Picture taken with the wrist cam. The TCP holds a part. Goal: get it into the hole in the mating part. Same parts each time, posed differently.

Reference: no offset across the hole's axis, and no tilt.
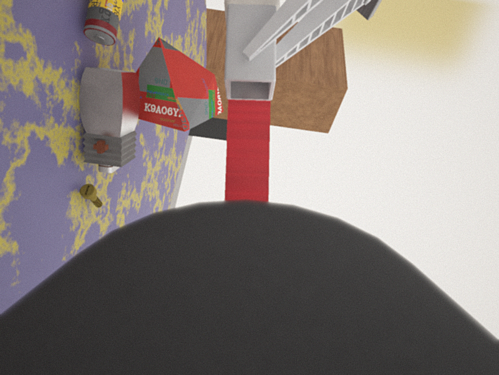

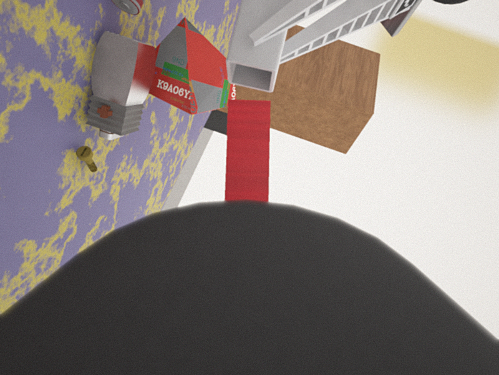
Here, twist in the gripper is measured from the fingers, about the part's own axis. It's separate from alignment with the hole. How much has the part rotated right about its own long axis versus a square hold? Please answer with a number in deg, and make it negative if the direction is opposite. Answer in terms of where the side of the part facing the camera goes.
0
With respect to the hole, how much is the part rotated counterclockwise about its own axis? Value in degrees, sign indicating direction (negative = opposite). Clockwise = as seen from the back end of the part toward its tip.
0
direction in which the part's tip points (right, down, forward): [0.03, -0.99, 0.15]

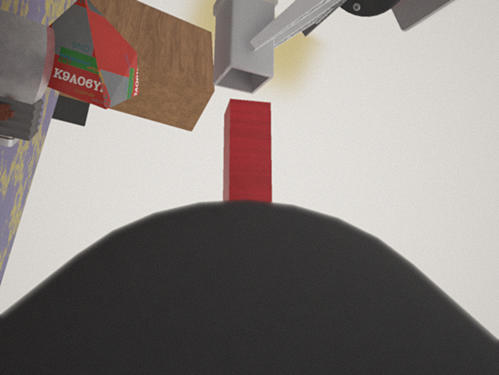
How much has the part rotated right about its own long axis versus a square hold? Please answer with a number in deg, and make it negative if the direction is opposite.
12
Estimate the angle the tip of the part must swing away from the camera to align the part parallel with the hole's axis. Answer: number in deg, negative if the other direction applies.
-2
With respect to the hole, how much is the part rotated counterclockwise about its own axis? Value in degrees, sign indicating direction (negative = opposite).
13
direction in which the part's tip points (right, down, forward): [0.00, -0.98, 0.19]

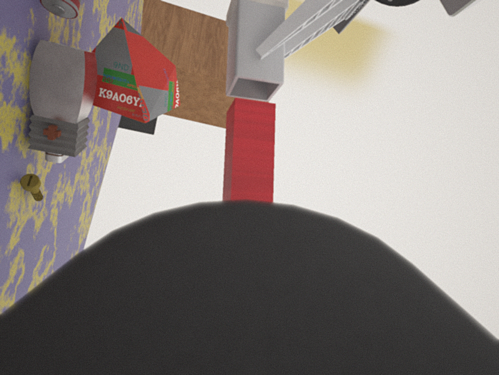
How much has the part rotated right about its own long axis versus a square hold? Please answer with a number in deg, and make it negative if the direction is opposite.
15
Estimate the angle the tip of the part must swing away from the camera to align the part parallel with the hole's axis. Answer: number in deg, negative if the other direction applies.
0
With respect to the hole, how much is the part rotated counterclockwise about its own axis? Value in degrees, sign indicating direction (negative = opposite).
-1
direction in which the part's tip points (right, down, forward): [0.04, -0.99, 0.15]

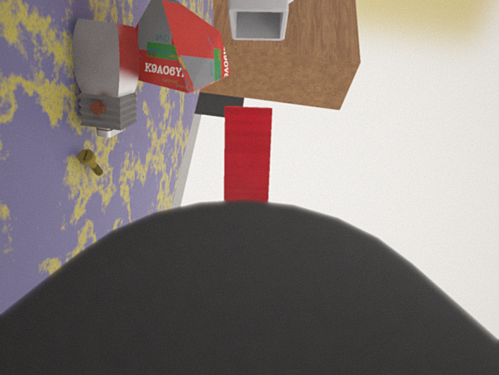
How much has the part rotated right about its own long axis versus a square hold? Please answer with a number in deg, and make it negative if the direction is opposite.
-2
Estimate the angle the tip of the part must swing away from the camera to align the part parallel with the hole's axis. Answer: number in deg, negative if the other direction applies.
20
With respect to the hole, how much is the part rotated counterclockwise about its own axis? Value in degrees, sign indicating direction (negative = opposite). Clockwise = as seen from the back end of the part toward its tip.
0
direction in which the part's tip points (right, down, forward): [0.03, -0.97, -0.24]

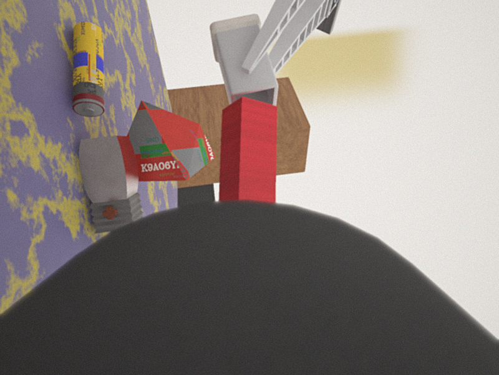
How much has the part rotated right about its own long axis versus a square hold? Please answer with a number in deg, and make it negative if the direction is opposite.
31
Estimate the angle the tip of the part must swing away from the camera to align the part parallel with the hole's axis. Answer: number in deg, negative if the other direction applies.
8
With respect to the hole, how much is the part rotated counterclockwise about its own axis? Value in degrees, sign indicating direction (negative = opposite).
-31
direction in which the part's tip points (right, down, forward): [0.03, -0.99, 0.15]

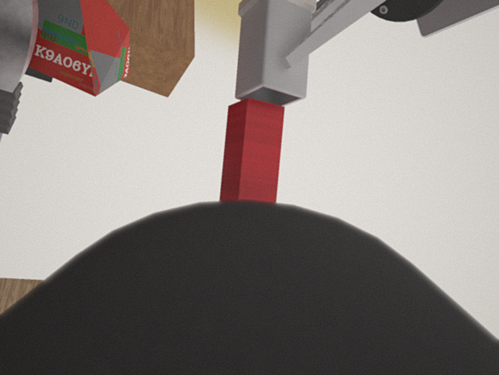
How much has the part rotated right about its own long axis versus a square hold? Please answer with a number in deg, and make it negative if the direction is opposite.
29
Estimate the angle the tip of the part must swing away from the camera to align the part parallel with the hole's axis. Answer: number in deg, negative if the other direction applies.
3
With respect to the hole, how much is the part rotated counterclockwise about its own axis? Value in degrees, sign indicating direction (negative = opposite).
1
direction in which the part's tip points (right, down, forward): [0.09, -1.00, 0.02]
